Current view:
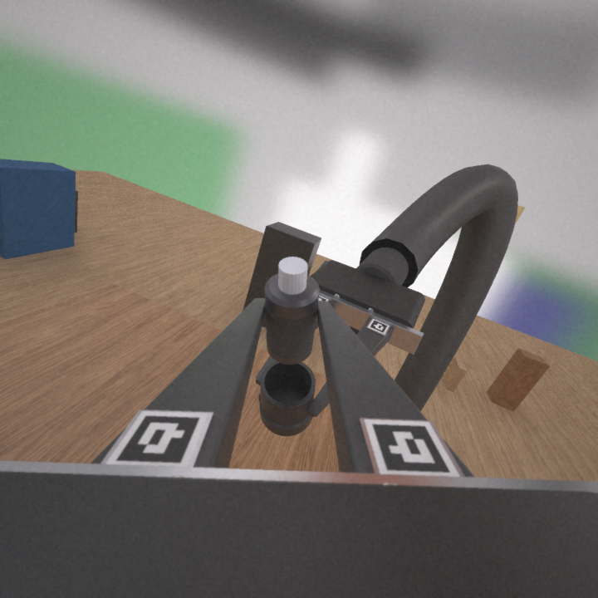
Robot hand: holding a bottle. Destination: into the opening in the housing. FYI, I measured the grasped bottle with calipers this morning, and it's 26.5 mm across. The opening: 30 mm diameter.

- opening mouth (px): (288,381)
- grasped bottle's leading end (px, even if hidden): (289,347)
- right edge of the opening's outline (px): (311,382)
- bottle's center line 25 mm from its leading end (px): (290,318)
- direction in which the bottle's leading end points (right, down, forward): [-0.04, 0.74, 0.67]
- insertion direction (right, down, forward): [-0.04, 0.74, 0.67]
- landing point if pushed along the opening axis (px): (288,373)
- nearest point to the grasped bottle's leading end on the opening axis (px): (289,354)
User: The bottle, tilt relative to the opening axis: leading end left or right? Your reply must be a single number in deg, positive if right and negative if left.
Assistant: 0
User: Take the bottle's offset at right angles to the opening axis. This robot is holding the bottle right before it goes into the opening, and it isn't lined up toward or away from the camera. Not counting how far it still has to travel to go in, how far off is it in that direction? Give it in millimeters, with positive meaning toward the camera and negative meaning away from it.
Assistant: -5.3 mm
